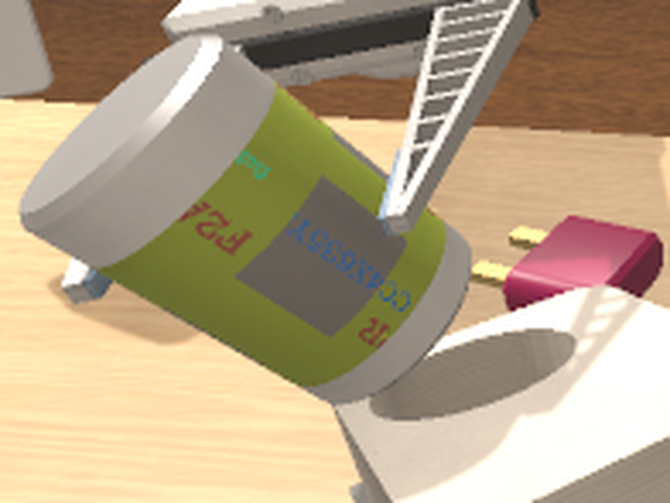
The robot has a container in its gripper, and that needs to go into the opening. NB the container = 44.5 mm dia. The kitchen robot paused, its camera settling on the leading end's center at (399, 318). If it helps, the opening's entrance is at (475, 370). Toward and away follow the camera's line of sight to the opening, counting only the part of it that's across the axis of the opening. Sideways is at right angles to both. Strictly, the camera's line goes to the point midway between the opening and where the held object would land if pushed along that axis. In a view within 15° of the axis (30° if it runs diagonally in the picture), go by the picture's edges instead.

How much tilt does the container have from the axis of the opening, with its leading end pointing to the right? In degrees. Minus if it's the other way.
30.2

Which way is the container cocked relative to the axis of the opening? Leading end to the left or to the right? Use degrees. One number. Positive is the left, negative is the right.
-30.2

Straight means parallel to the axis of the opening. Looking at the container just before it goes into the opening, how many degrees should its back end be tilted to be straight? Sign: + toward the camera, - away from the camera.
-16.5°

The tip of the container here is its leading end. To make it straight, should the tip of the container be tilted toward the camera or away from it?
The tip should be tilted 16.5° toward the camera.

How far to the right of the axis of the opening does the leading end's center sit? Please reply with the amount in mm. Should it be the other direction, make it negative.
-11

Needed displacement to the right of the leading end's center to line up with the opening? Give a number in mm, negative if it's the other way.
11
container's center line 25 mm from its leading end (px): (301, 250)
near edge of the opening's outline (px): (490, 403)
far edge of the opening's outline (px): (463, 342)
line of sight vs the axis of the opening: 71.0°
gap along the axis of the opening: 16 mm
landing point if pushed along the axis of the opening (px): (421, 383)
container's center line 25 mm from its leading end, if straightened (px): (360, 208)
